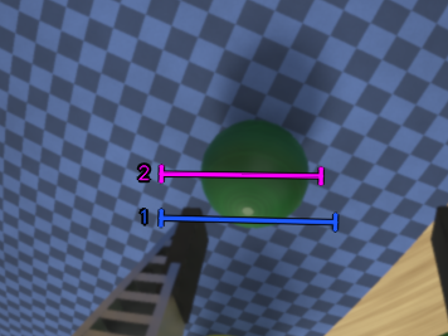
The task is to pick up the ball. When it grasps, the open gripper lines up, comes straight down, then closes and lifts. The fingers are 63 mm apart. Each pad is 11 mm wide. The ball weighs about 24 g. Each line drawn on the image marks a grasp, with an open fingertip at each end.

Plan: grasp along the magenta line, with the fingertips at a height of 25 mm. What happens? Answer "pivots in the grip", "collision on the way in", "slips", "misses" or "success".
success
